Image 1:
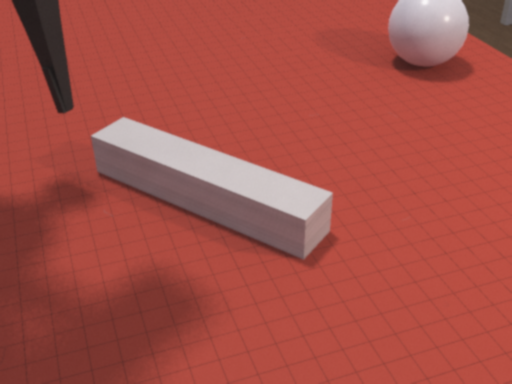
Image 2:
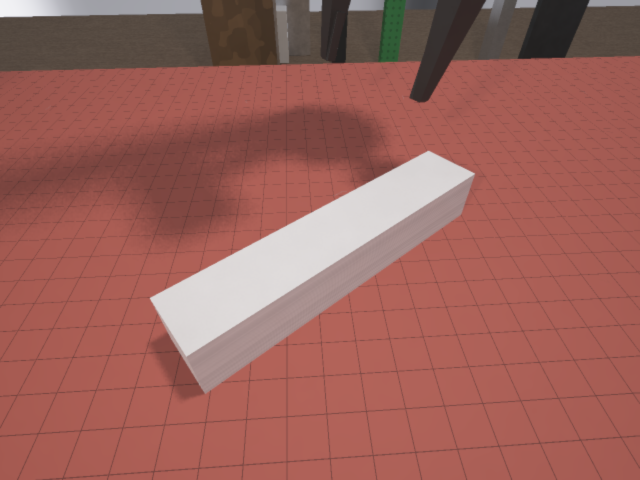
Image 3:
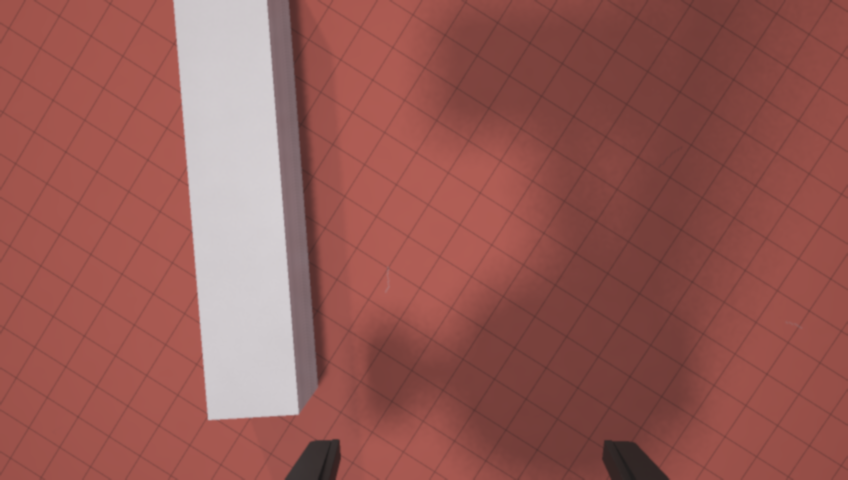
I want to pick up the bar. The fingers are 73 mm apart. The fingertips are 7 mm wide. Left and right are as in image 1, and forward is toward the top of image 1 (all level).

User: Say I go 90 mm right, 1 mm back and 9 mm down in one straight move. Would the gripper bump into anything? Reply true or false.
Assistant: false
